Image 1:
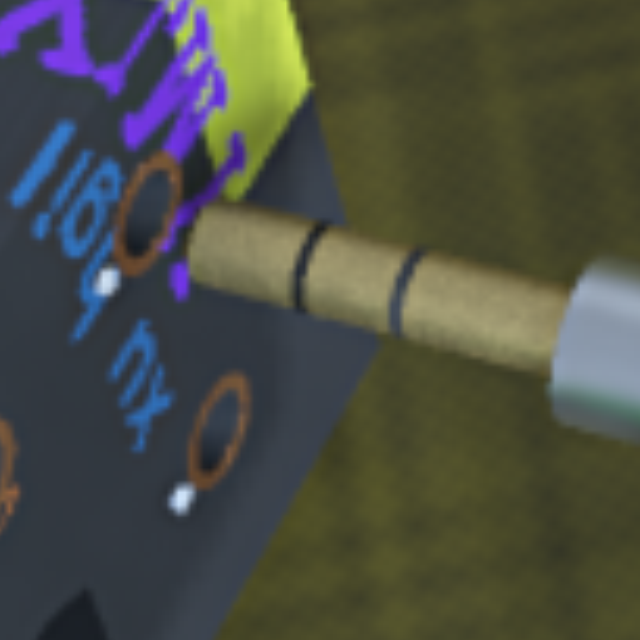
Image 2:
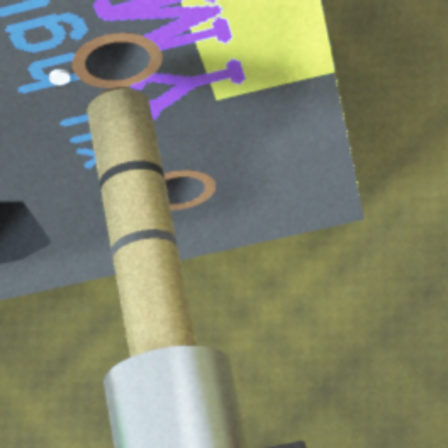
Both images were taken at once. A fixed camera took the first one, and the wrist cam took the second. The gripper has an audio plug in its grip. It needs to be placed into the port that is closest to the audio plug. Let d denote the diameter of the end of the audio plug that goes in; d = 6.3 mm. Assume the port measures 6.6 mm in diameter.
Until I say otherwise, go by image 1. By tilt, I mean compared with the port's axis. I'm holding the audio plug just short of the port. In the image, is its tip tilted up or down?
Down
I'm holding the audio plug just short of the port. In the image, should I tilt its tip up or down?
Up
